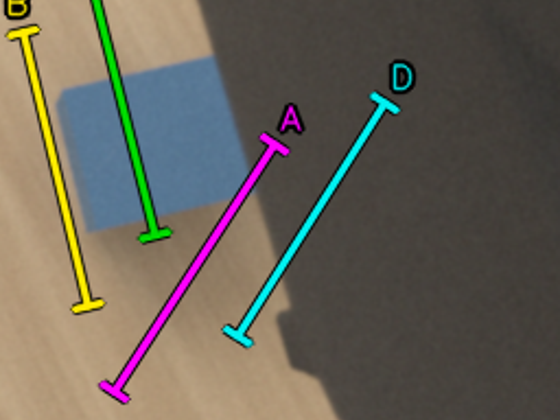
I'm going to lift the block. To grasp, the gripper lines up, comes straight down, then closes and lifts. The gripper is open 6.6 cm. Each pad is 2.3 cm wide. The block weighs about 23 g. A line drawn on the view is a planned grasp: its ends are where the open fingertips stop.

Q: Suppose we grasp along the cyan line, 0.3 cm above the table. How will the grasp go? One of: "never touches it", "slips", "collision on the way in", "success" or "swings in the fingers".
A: never touches it
